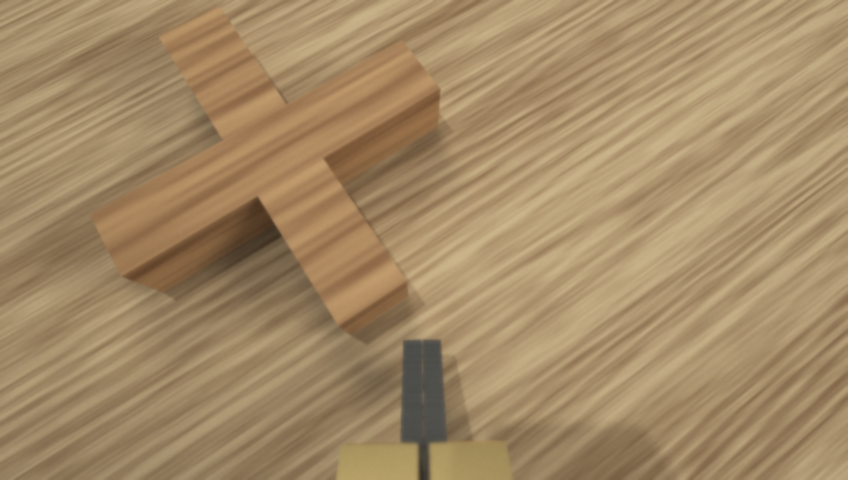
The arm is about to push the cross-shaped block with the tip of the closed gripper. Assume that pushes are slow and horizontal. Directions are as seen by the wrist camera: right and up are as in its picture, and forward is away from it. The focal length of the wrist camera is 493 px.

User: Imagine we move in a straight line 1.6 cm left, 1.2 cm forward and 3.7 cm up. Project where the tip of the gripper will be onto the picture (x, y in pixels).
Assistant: [366, 224]

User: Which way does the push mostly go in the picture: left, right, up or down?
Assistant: up

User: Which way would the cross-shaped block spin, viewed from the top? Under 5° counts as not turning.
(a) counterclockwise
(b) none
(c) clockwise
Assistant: a

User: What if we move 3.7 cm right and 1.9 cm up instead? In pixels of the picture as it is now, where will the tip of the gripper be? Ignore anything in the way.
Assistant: [561, 291]

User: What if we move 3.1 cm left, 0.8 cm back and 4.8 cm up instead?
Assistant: [296, 177]
